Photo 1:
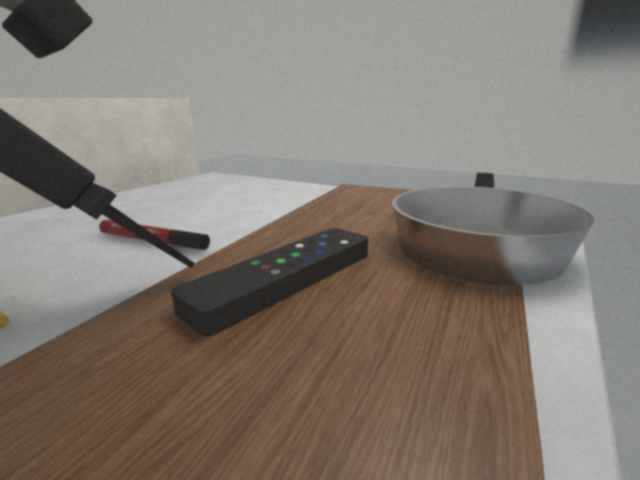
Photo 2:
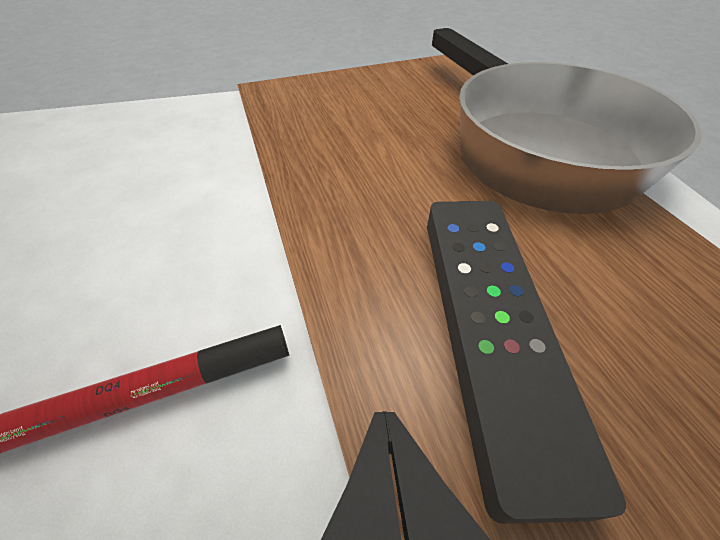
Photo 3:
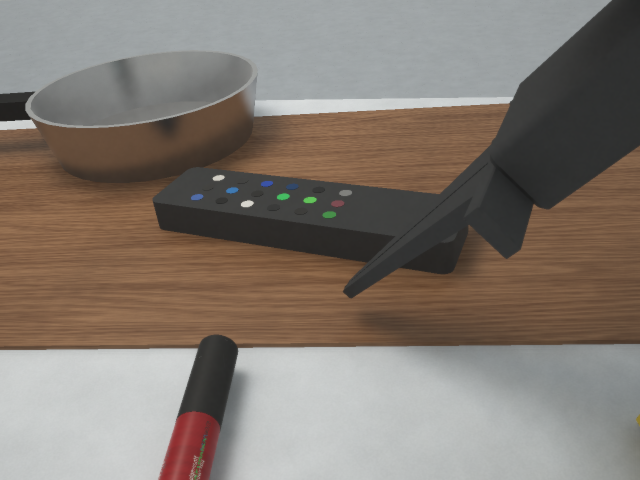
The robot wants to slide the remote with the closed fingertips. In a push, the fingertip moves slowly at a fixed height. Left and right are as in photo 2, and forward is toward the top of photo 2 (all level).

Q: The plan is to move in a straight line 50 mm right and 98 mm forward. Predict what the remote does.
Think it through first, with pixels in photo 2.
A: The push goes from (384, 416) to (460, 249).
In photo 2, it goes mostly up.
The center of mass is at (494, 320).
The push's line passes left of the center of mass.
Pushing up, left of the center of mass, turns it clockwise.
Answer: It slides, and turns clockwise by about 10° (seen from above).
